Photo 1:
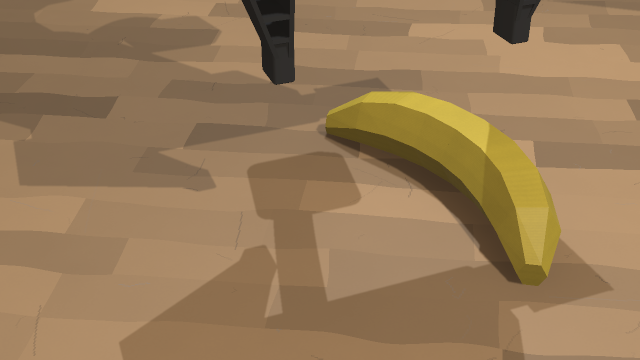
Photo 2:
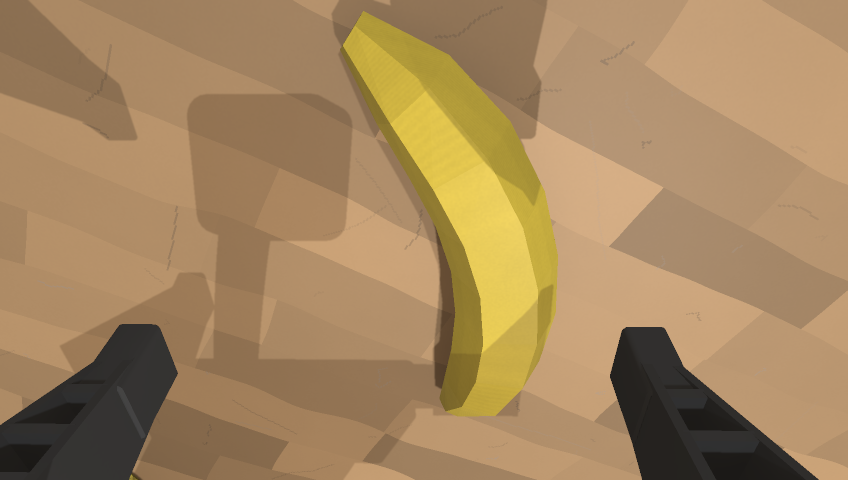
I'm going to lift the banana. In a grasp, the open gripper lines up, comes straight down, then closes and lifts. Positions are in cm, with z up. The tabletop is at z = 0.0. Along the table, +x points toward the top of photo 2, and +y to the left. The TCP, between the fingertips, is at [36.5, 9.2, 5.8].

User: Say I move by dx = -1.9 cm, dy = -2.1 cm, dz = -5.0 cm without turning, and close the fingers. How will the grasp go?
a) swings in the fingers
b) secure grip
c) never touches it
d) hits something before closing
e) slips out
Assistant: b

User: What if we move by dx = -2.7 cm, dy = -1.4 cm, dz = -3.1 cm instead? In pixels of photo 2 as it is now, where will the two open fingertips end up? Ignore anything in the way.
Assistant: [289, 336] and [614, 338]

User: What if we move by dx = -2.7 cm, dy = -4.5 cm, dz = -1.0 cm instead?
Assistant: [393, 398] and [767, 402]

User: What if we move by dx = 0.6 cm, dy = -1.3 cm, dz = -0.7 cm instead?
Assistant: [239, 307] and [675, 309]
